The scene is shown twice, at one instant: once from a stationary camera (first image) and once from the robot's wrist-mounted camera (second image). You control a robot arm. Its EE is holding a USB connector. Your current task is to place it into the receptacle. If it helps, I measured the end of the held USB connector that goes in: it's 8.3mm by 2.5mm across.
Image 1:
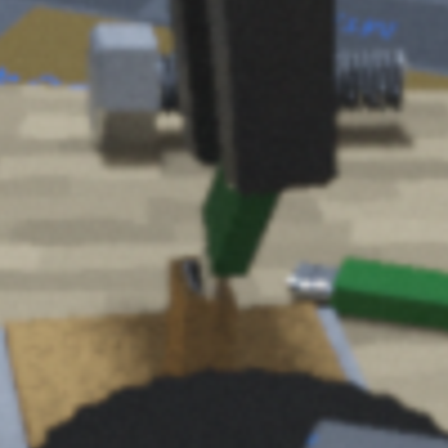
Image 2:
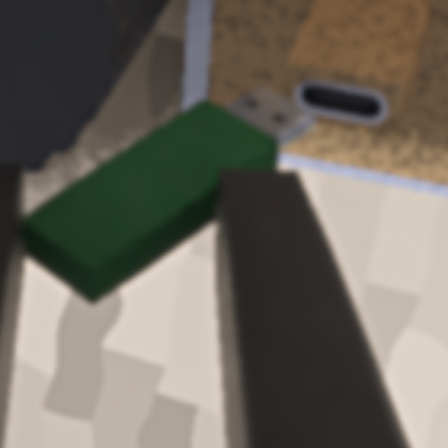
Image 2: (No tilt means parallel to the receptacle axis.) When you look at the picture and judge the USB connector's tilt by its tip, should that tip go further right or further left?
The tip should go further left.

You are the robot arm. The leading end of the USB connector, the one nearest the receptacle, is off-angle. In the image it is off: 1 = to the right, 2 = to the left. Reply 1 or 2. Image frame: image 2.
1

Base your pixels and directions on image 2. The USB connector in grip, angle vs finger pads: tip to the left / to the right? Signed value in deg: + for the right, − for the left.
45

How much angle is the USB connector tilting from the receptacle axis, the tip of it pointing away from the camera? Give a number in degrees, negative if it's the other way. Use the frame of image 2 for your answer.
-13

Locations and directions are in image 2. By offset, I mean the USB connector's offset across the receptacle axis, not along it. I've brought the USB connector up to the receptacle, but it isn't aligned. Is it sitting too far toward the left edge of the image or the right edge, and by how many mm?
The left edge, 5.1 mm

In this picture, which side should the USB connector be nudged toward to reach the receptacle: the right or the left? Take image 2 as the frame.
It should be nudged toward the right.
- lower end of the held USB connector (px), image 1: [211, 275]
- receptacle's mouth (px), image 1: [202, 276]
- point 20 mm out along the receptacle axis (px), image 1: [209, 138]
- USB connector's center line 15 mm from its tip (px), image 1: [238, 207]
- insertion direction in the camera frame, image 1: [-0.10, 0.92, 0.37]
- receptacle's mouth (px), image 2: [341, 101]
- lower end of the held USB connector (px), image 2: [286, 106]
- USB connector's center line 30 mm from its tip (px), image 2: [77, 246]
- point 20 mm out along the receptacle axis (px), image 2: [300, 207]
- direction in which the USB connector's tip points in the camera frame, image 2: [0.72, -0.44, 0.53]
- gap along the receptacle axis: 2.9 mm
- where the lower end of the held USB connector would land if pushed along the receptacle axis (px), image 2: [292, 92]
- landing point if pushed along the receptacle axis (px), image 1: [210, 295]

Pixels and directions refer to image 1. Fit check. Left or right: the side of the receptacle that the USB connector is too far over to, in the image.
Right
